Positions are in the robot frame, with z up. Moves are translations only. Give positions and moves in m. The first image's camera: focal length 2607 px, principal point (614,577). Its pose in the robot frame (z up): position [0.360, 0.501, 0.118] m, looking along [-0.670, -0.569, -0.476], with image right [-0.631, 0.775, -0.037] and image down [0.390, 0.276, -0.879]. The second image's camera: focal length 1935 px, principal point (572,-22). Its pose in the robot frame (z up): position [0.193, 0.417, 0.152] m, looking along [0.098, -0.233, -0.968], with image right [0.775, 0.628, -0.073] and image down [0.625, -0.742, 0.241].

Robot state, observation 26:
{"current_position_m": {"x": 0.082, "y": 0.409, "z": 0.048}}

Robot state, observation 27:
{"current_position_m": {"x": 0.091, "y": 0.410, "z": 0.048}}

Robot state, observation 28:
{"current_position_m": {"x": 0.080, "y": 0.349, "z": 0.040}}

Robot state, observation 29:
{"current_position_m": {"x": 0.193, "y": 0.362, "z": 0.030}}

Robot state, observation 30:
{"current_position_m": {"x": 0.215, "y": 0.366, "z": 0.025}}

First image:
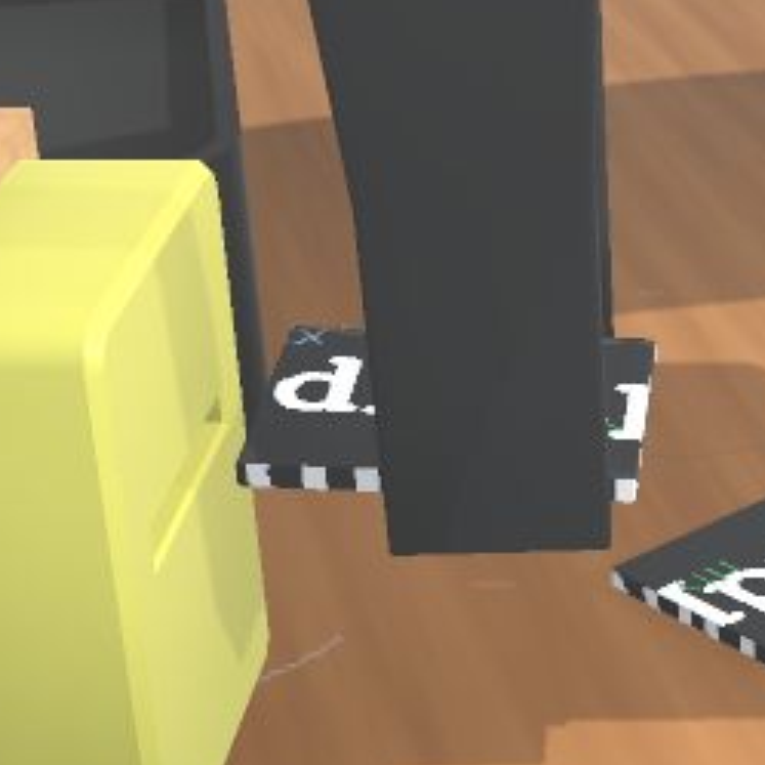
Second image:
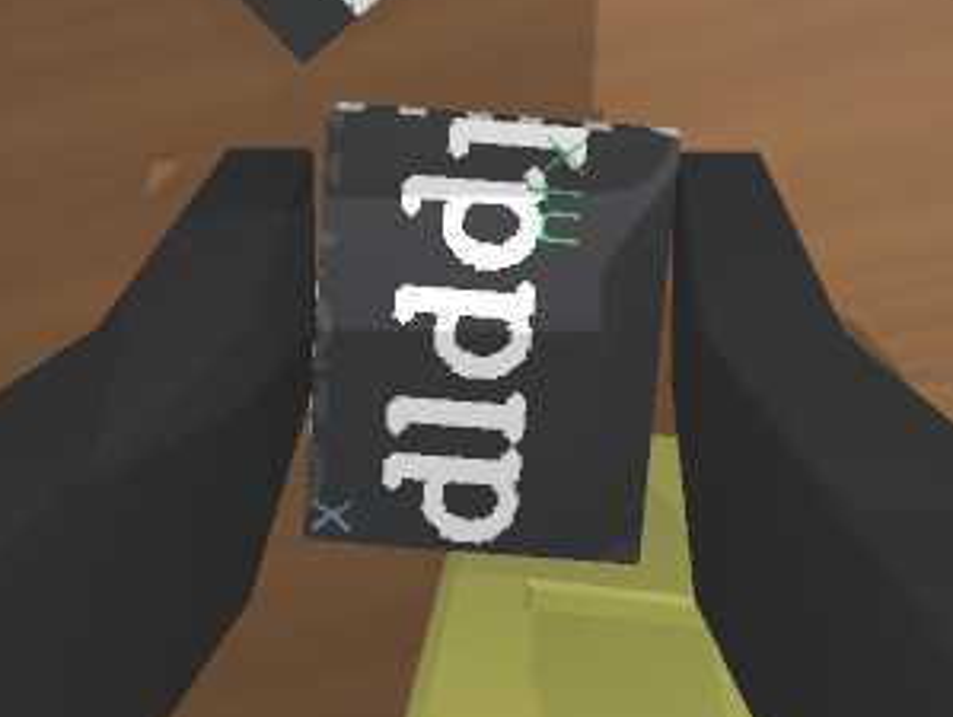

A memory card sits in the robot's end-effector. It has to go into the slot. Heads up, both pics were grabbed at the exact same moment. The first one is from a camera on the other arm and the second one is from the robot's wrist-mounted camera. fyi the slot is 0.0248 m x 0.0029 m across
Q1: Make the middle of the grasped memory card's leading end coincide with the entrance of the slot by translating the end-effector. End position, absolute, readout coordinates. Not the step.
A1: {"x": 0.230, "y": 0.374, "z": 0.027}
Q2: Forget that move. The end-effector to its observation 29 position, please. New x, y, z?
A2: {"x": 0.193, "y": 0.362, "z": 0.030}
